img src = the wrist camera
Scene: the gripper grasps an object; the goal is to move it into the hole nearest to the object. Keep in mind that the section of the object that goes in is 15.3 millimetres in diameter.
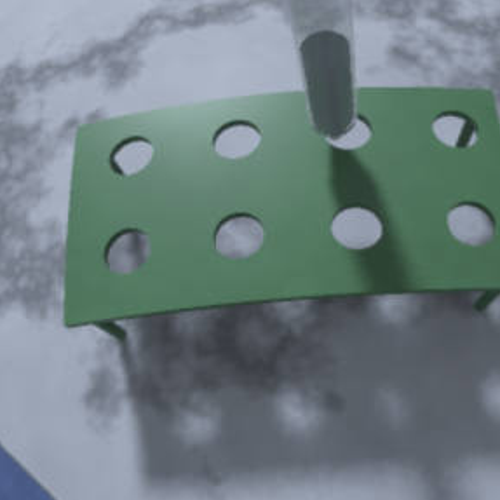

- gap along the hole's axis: 0 mm
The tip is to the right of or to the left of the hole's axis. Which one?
left
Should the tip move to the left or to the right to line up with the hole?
right
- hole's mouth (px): x=347, y=129
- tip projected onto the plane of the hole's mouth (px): x=335, y=136
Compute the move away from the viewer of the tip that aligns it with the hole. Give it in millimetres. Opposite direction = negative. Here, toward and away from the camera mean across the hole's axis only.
3
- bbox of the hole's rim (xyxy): [323, 111, 371, 148]
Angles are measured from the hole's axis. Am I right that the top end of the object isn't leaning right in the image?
Yes
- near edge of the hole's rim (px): x=346, y=148
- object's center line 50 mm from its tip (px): x=325, y=52
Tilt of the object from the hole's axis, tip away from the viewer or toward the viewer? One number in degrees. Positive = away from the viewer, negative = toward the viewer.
5
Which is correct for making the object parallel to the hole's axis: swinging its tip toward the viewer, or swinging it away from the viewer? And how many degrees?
toward, 5 degrees
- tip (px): x=335, y=136
